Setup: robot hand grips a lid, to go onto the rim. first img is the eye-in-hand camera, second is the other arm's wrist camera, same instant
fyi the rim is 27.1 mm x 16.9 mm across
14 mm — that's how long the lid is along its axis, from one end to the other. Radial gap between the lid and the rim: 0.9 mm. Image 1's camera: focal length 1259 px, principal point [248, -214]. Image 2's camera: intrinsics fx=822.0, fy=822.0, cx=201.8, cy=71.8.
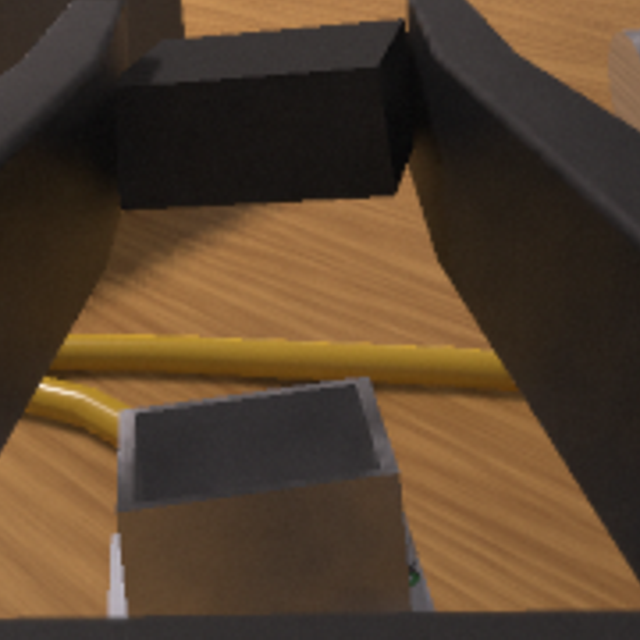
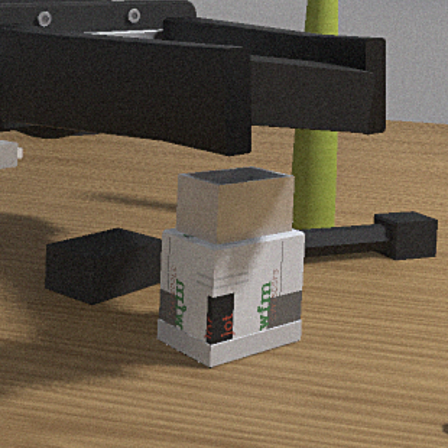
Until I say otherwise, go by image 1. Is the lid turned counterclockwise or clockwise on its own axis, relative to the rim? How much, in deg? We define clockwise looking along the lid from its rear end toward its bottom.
Clockwise, 19 degrees
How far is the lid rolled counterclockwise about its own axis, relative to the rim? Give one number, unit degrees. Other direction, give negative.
-19
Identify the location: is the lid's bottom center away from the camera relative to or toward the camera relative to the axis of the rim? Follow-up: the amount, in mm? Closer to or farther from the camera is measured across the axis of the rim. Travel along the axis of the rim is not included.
Away, 25 mm
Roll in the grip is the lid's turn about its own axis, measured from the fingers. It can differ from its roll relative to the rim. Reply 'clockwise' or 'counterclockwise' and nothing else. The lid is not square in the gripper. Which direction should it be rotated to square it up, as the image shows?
counterclockwise
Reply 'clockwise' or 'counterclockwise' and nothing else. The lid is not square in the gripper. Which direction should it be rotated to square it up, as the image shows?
counterclockwise
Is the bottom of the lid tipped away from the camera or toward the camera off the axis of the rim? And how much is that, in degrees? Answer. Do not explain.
Toward, 4 degrees
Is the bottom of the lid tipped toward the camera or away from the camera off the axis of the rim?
Toward
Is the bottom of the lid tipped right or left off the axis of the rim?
Right
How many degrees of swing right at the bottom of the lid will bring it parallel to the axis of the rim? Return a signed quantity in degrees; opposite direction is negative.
-3
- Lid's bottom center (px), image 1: [277, 170]
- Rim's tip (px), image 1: [251, 439]
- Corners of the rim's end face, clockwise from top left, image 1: [119, 410], [368, 376], [400, 472], [116, 513]
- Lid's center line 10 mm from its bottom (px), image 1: [265, 88]
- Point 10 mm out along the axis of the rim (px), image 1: [242, 345]
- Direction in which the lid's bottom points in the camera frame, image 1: [0.15, 0.99, 0.02]
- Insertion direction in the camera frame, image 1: [0.09, 0.99, 0.09]
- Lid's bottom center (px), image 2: [286, 121]
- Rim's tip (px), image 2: [236, 175]
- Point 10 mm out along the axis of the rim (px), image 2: [238, 138]
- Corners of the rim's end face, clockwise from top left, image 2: [177, 174], [252, 166], [294, 176], [218, 185]
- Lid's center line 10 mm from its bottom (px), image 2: [291, 80]
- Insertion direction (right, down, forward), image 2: [-0.04, 1.00, 0.06]
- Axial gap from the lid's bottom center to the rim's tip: 18 mm
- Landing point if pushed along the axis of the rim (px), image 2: [282, 194]
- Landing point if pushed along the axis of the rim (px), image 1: [290, 312]
